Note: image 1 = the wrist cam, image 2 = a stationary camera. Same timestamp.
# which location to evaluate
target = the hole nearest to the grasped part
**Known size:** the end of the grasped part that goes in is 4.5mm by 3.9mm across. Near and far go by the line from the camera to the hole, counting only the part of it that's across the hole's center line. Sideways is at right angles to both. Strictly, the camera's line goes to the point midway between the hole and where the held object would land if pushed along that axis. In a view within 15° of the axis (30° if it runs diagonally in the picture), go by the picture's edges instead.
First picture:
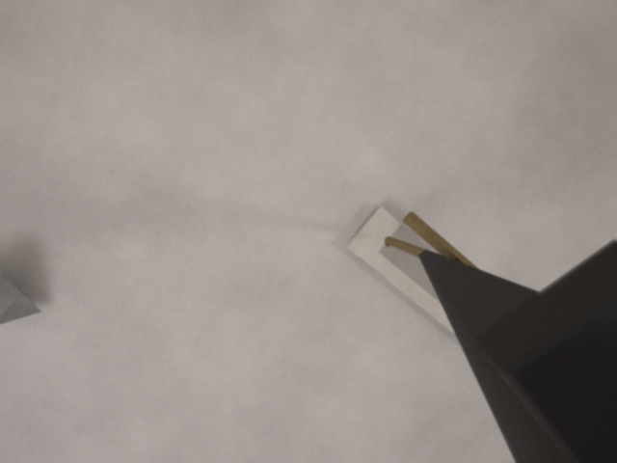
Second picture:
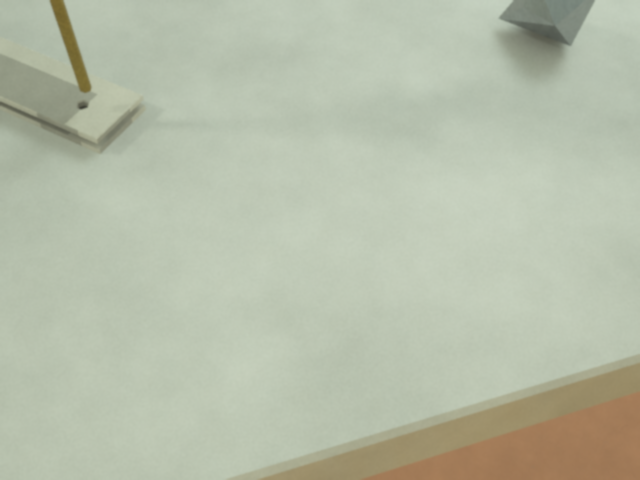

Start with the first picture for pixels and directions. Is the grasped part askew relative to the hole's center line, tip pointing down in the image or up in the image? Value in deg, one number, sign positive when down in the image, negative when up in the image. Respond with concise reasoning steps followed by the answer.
Tip at [388, 240]
30 mm back along its center line: [410, 248]
If it were straight, that would be at [407, 250]
The difference has a component of 3.0 px up in the image
At about 2.27 px/mm, that's 3.0 / 2.27 = 1.3 mm
Its back end leans asin(1.3 / 30) = 2° that way, so its tip points down in the image
=> 2
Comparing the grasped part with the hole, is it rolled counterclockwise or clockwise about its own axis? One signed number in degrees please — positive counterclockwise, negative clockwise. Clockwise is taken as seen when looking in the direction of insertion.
0
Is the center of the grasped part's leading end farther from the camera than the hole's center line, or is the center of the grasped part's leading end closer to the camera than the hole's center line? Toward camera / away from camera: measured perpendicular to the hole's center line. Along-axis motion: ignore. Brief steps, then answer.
The first picture: tip at [388, 240], hole at [388, 242]
The second picture: tip at [86, 89], hole at [82, 104]
Let g be the gap along the axis, d the offset away from the first picture's camera, and s the offset downward in the first picture
s ≈ -0.8 mm
In the first picture it looks -0.9 mm out along the axis: 0.33 g + 0.94 d + 0.01 s = -0.9
In the second picture it looks 5.1 mm out along the axis: 0.77 g + 0.4 d + 0.5 s = 5.1
Solving: g = 9.3 mm, d = -4.2 mm
=> closer
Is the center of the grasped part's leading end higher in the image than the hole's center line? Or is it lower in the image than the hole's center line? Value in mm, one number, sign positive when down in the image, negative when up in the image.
-0.8
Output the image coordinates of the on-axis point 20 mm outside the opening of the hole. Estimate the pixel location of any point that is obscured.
[400, 249]
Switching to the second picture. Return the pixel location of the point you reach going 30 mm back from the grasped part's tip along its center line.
[64, 23]
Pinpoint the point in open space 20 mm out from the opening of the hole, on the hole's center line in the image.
[70, 62]
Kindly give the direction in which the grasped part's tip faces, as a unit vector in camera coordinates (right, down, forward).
[0.00, 0.59, 0.80]
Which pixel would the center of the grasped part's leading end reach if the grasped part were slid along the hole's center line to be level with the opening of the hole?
[91, 108]
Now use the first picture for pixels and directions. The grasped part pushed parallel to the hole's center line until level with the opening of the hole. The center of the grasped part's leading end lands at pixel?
[383, 237]
